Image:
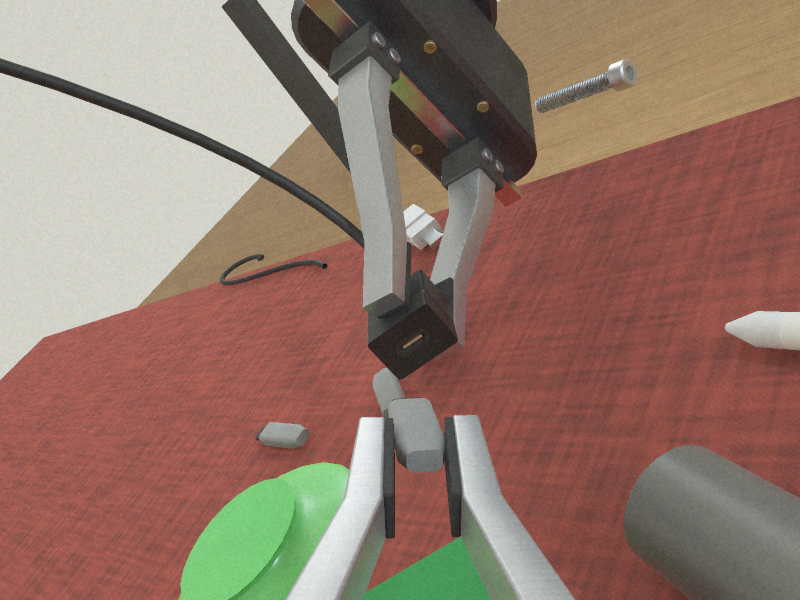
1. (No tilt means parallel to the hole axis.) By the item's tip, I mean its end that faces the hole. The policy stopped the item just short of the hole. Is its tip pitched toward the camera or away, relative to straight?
Its tip is pitched away from the camera.
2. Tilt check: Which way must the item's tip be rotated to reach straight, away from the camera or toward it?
The tip must be rotated 16° toward the camera.
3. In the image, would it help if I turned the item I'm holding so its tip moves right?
Yes
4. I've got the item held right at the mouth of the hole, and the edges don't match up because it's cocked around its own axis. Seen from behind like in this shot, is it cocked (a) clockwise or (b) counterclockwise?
a
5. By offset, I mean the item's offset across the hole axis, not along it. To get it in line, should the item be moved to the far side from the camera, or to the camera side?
To the camera side, 4.0 mm.
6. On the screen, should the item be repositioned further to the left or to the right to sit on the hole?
It should be repositioned further to the right.
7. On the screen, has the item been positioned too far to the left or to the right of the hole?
It has been positioned too far to the left.
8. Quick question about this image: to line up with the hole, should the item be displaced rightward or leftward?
It should be displaced rightward.
